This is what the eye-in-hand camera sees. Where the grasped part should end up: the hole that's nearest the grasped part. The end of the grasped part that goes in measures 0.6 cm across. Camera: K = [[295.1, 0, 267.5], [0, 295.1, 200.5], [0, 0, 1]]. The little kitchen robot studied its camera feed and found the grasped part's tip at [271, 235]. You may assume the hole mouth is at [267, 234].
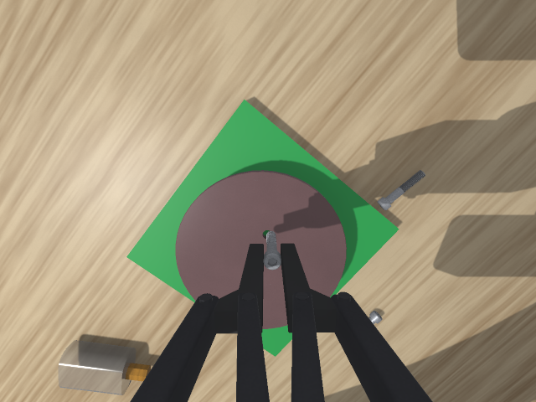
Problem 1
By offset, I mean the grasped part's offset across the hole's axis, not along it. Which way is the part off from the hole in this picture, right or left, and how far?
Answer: Right, 2.4 mm
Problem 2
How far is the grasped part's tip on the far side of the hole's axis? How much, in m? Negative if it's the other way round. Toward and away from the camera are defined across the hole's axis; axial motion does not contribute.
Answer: -0.0026
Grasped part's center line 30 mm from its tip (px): [272, 255]
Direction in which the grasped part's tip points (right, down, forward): [-0.01, -0.25, 0.97]
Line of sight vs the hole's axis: 21°
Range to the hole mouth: 19.6 cm
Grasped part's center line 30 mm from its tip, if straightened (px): [272, 255]
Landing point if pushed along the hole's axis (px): [270, 230]
